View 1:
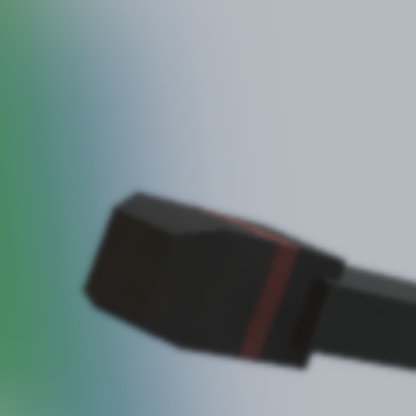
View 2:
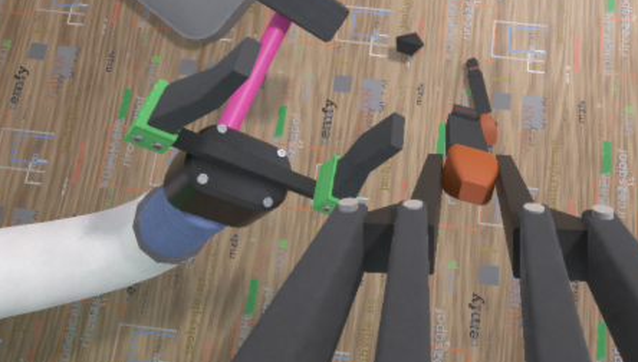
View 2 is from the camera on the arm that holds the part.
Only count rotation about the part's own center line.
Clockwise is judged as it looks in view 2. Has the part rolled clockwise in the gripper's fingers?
Yes
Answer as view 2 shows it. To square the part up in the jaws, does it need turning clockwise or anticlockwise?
Anticlockwise
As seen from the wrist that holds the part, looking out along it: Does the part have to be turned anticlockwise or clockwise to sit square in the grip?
Anticlockwise
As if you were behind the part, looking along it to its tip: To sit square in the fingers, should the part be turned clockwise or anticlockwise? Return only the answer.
Anticlockwise
